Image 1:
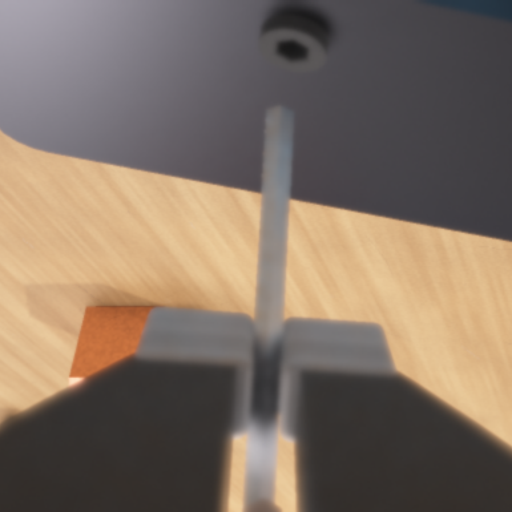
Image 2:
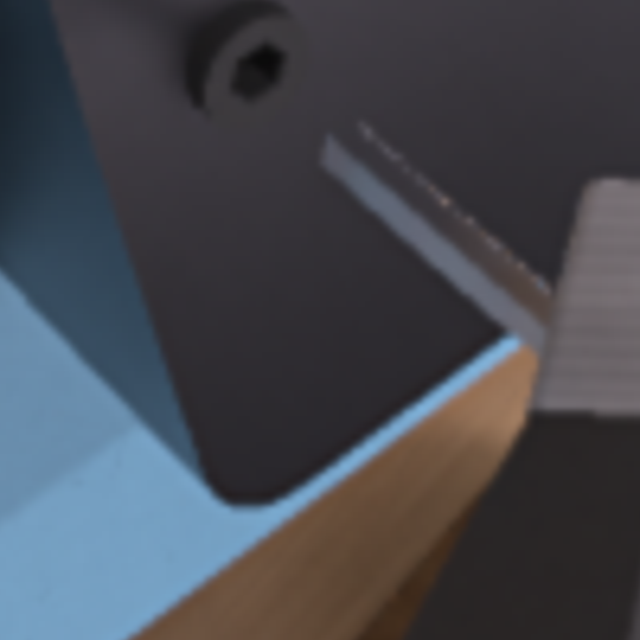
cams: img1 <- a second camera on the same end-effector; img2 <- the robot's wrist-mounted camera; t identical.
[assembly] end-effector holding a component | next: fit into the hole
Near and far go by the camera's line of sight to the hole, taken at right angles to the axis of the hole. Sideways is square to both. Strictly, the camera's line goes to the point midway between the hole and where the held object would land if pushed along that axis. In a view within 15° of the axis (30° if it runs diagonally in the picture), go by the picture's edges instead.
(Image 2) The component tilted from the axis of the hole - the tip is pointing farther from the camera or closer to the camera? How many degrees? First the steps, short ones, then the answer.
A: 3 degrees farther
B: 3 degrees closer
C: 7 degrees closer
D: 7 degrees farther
Tip at (343, 145)
10 mm back along its center line: (450, 240)
If it were straight, that would be at (464, 249)
The difference has a component of 15.5 px closer to the camera
At about 11.58 px/mm, that's 15.5 / 11.58 = 1.3 mm
Its rear end leans asin(1.3 / 10) = 7° that way, so its tip points farther from the camera
Answer: D

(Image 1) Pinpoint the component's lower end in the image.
(280, 113)

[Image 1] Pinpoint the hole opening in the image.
(292, 51)

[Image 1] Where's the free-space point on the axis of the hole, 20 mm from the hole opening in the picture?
(259, 220)

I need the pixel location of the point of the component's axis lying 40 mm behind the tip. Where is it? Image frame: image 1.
(259, 485)

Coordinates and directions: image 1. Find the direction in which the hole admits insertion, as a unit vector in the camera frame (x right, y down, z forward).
[0.12, -0.93, 0.35]

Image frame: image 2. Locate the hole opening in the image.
(258, 74)

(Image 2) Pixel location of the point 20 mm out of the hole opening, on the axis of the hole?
(494, 278)

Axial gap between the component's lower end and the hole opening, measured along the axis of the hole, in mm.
7.5 mm

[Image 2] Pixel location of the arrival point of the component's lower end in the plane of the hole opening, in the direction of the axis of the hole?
(260, 72)

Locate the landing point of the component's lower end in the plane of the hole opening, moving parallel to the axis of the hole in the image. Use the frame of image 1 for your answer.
(292, 52)

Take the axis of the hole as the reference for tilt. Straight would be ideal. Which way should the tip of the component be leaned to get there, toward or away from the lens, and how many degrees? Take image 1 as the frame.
Toward the lens, 4°
